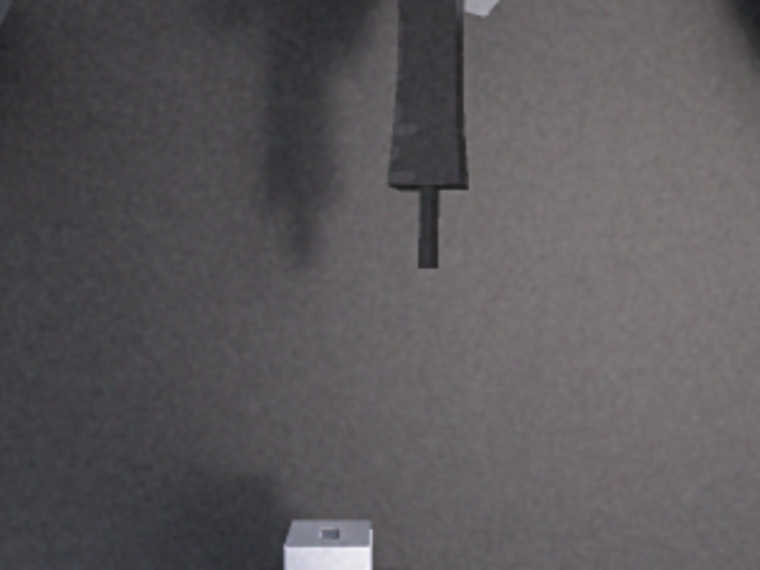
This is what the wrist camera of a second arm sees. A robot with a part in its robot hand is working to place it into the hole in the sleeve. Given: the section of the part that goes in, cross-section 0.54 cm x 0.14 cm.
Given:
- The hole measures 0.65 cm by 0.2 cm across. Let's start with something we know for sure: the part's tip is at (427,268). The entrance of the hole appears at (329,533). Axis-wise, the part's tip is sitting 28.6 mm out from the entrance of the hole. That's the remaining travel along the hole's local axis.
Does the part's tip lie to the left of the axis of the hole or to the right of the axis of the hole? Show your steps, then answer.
Tip at (427,268), hole at (329,533)
Gap along the axis ≈ 28.6 mm
Pushed straight in, it lands at (423,530)
Its miss has a component of 94.0 px to the right
Scale that way ≈ 8.62 px/mm
Offset = 94.0 / 8.62 = 10.9 mm
Final answer: right

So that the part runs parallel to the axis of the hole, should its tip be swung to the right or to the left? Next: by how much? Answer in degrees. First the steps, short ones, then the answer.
Tip at (427,268)
20 mm back along its center line: (431,58)
If it were straight, that would be at (431,58)
The difference has a component of 0.0 px to the right
At about 9.85 px/mm, that's 0.0 / 9.85 = 0.0 mm
Its back end leans asin(0.0 / 20) = 0° that way
Final answer: 0°

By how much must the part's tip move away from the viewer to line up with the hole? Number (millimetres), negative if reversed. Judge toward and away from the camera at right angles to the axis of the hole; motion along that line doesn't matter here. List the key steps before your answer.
Tip at (427,268), hole at (329,533)
Gap along the axis ≈ 28.6 mm
Pushed straight in, it lands at (423,530)
Its miss has a component of 2.7 px away from the viewer
Scale that way ≈ 1.87 px/mm
Offset = 2.7 / 1.87 = 1.4 mm
Final answer: -1.4

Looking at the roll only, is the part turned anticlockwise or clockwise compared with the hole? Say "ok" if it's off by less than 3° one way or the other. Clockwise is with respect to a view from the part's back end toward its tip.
clockwise

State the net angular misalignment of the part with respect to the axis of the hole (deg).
0
